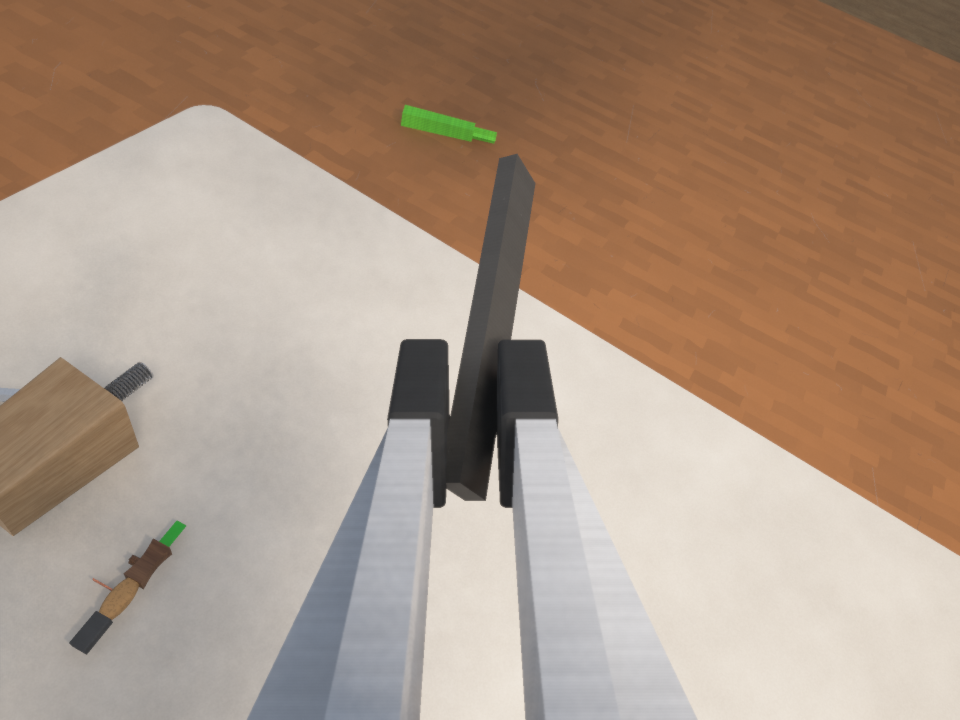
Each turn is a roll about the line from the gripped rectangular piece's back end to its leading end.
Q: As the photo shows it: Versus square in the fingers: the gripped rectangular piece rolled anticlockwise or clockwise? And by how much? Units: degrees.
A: 29 deg anticlockwise
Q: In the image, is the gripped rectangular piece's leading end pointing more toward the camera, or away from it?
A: away
